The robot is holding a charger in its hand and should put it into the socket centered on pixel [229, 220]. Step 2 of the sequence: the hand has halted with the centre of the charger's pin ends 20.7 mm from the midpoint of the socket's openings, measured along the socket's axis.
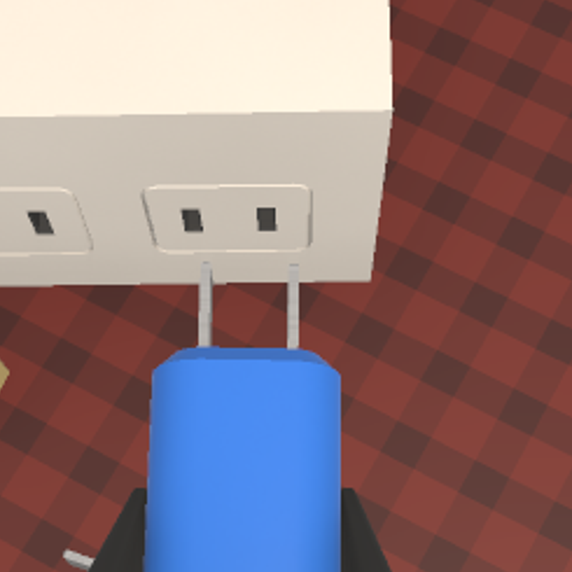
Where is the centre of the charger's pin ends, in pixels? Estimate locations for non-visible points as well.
(250, 270)
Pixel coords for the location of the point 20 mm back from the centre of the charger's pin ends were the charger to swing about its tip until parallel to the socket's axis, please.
(249, 398)
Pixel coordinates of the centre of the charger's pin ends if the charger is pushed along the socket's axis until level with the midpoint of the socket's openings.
(250, 147)
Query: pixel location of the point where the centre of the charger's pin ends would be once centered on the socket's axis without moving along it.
(228, 332)
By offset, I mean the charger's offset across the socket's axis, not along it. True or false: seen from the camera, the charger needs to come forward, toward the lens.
False
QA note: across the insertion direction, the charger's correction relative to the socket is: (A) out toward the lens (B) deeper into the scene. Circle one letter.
B
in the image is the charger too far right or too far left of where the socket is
too far right
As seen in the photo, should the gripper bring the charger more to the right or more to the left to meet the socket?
It should bring it more to the left.
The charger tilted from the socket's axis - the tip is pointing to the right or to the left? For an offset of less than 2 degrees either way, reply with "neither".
neither
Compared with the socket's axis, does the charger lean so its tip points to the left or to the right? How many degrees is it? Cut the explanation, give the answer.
1 degree right
